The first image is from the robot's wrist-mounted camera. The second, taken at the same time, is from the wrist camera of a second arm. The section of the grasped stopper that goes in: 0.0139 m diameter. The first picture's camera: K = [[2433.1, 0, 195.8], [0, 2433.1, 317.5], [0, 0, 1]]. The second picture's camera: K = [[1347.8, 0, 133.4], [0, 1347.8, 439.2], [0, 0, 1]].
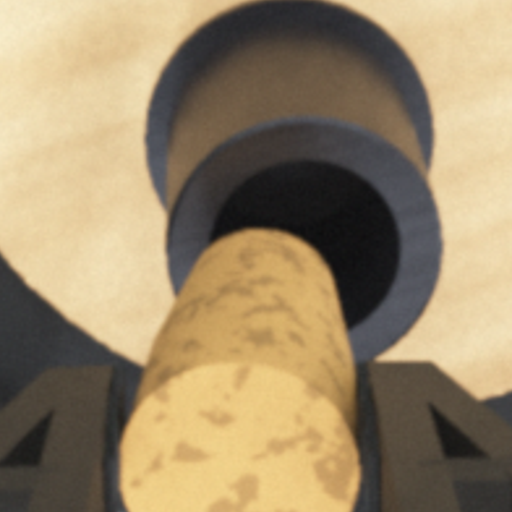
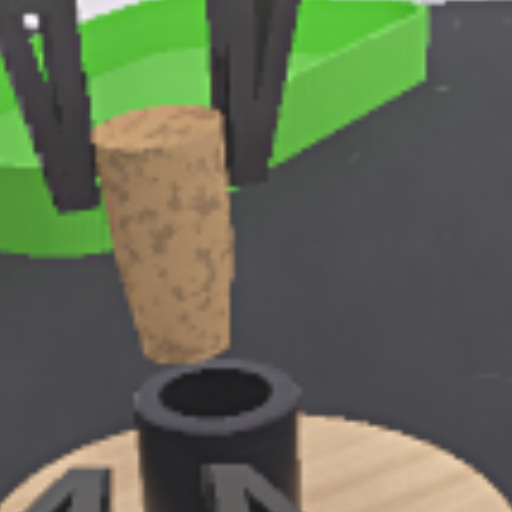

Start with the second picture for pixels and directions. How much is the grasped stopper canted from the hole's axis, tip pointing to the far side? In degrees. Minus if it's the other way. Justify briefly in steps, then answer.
If it were straight, the grasped stopper would be seen about 66° from end-on
It's seen about 63° from end-on
Its tail end leans 66 - 63 = 3° to the near side, so its tip points to the far side
=> 3

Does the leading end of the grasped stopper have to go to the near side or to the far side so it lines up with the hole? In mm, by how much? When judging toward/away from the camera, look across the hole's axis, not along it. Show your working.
The second picture: tip at (186, 343), hole at (215, 392)
The first picture: tip at (260, 299), hole at (304, 251)
Let g be the gap along the axis, d the offset away from the second picture's camera, and s the offset to the right in the second picture
s ≈ -3.2 mm
In the second picture it looks 6.2 mm out along the axis: 0.9 g + 0.44 d = 6.2
In the first picture it looks 2.9 mm out along the axis: 0.34 g - 0.88 d + 0.34 s = 2.9
Solving: g = 7.7 mm, d = -1.6 mm
=> Far side, 1.6 mm

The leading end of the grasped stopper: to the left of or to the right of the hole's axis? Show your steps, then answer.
Tip at (186, 343), hole at (215, 392)
Gap along the axis ≈ 7.7 mm
Pushed straight in, it lands at (190, 399)
Its miss has a component of 25.5 px left
Scale that way ≈ 7.99 px/mm
Offset = 25.5 / 7.99 = 3.2 mm
=> Left

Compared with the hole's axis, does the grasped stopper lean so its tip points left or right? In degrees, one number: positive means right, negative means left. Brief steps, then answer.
Tip at (186, 343)
20 mm back along its center line: (165, 189)
If it were straight, that would be at (176, 184)
The difference has a component of 11.7 px left
At about 8.7 px/mm, that's 11.7 / 8.7 = 1.3 mm
Its tail end leans asin(1.3 / 20) = 4° that way, so its tip points right
=> 4

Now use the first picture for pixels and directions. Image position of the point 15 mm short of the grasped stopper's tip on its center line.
(249, 387)

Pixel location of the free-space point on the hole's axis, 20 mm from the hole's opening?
(318, 351)

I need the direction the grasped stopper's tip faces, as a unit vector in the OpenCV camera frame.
[0.07, -0.39, 0.92]

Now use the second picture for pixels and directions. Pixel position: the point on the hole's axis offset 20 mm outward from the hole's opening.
(207, 241)

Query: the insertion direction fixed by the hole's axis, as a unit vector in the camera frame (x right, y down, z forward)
[0.08, 0.88, 0.46]

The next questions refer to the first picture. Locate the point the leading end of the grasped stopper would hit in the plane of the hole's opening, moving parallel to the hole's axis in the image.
(257, 263)

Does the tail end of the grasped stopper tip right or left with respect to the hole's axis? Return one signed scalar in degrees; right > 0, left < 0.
-5
